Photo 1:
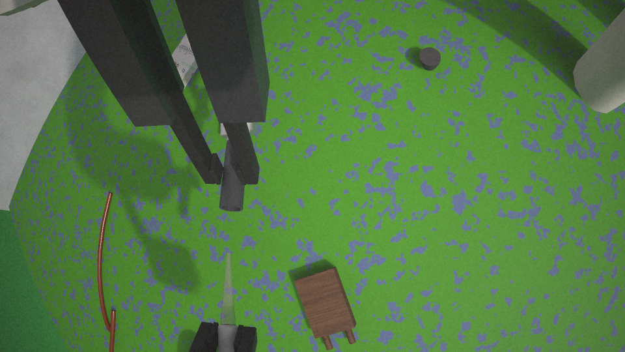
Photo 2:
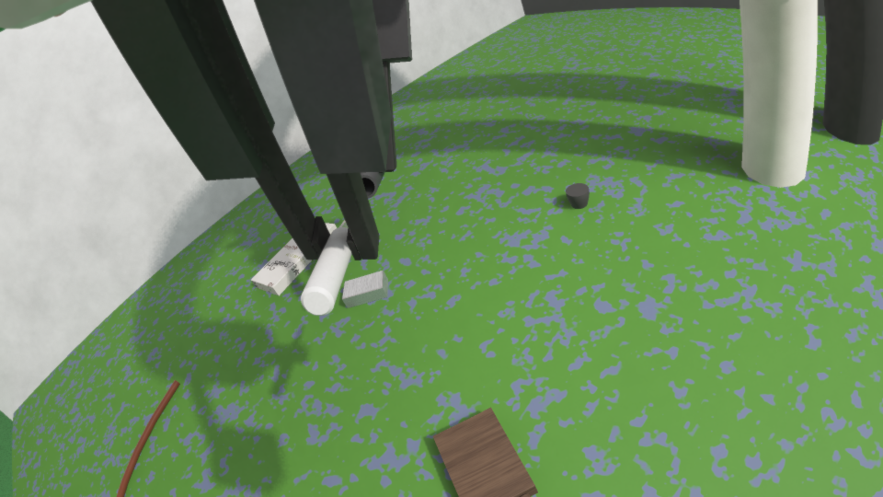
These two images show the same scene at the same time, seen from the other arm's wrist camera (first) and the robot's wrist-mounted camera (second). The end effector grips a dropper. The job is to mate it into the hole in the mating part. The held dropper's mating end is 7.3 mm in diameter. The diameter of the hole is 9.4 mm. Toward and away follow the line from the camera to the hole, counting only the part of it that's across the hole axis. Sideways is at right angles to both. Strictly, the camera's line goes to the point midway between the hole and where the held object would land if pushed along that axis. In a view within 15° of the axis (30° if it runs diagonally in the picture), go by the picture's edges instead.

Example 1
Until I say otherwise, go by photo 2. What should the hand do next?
Shift the dropper 0.8 mm to the left and 1.2 mm toward the viewer. Then slide it straight in.
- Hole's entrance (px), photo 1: (231, 208)
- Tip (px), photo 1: (228, 252)
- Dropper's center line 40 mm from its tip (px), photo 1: (228, 335)
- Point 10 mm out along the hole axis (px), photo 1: (229, 228)
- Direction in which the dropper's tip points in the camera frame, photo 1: [-0.03, -0.91, 0.40]
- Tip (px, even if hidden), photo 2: (357, 206)
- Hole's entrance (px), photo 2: (365, 187)
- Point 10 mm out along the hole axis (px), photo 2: (361, 193)
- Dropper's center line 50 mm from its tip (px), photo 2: (335, 257)
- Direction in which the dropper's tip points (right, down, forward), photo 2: [-0.03, -0.40, 0.92]
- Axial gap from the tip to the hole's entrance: 21.8 mm
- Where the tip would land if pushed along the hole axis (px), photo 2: (365, 189)
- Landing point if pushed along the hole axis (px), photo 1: (231, 209)
